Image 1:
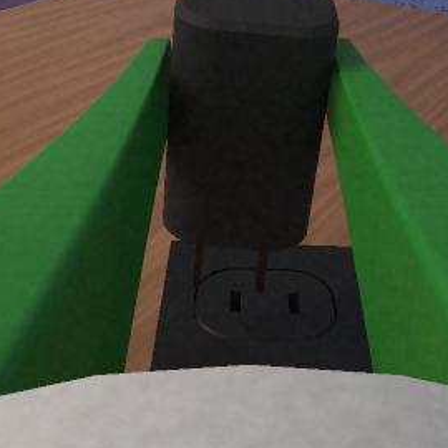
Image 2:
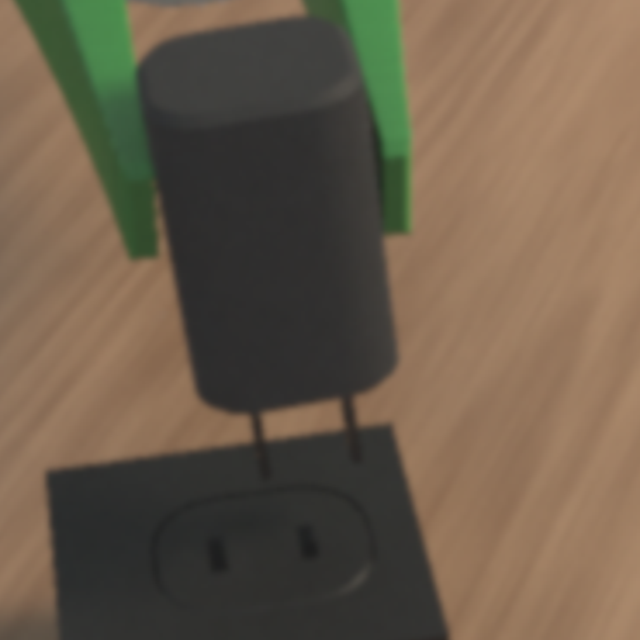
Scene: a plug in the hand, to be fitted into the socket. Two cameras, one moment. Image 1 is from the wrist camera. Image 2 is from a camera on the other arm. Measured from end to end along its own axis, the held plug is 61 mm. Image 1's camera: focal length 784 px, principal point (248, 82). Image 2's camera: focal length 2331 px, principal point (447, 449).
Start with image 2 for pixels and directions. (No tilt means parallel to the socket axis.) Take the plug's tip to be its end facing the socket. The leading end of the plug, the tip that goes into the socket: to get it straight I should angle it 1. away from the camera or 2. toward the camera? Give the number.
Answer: 1
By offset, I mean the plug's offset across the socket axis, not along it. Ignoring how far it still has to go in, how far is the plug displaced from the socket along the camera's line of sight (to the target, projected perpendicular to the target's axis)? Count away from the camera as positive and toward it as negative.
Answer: +6.5 mm
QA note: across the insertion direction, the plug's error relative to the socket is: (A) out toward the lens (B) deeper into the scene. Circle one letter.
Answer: B
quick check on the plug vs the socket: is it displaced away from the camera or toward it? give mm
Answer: away from the camera, 6.5 mm
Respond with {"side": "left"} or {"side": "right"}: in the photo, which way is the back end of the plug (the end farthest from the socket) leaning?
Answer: {"side": "left"}
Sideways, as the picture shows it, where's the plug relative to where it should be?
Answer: Too far right
